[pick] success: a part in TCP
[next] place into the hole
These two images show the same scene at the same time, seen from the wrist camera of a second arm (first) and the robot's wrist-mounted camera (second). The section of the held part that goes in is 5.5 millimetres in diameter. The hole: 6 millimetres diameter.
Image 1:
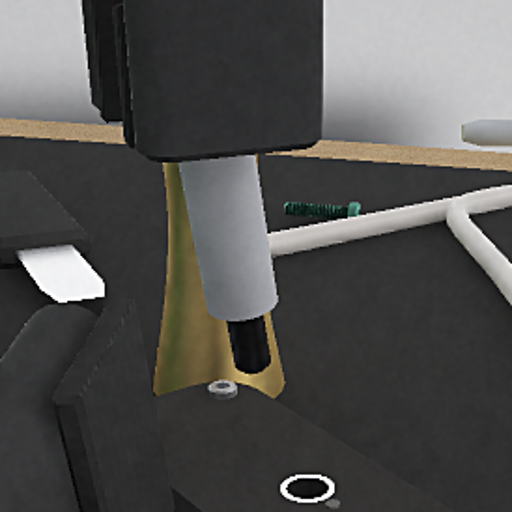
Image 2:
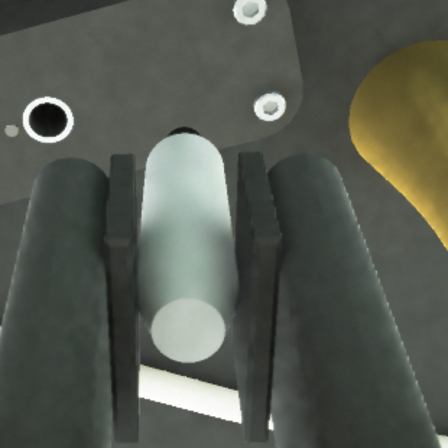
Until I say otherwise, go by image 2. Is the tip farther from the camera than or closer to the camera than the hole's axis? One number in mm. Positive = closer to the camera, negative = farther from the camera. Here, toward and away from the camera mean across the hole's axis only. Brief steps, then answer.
Image 2: tip at (184, 143), hole at (48, 120)
Image 1: tip at (253, 367), hole at (307, 488)
Let g be the gap along the axis, d the offset away from image 2's camera, and s the offset to the right in image 2
s ≈ 19.7 mm
In image 2 it looks 1.5 mm out along the axis: 0.44 g + 0.88 d - 0.14 s = 1.5
In image 1 it looks 18.2 mm out along the axis: 0.86 g + 0.2 d + 0.47 s = 18.2
Solving: g = 10.5 mm, d = -0.4 mm
Answer: 0.4
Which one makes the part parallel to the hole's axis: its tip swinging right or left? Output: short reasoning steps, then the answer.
Tip at (184, 143)
50 mm back along its center line: (187, 316)
If it were straight, that would be at (229, 385)
The difference has a component of 41.3 px left
At about 10.61 px/mm, that's 41.3 / 10.61 = 3.9 mm
Its tail end leans asin(3.9 / 50) = 4° that way, so its tip points right
Answer: Left
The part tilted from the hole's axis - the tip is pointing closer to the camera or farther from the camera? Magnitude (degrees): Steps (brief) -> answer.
Tip at (184, 143)
50 mm back along its center line: (187, 316)
If it were straight, that would be at (229, 385)
The difference has a component of 65.4 px closer to the camera
At about 8.09 px/mm, that's 65.4 / 8.09 = 8.1 mm
Its tail end leans asin(8.1 / 50) = 9° that way, so its tip points farther from the camera
Answer: 9 degrees farther
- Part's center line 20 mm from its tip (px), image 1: (232, 247)
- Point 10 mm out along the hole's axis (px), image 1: (307, 424)
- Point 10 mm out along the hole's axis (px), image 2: (45, 151)
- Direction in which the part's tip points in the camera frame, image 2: [0.05, -0.40, 0.91]
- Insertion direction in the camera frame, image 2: [-0.03, -0.54, 0.84]
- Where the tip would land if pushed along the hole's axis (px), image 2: (178, 111)
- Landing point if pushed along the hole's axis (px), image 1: (255, 428)
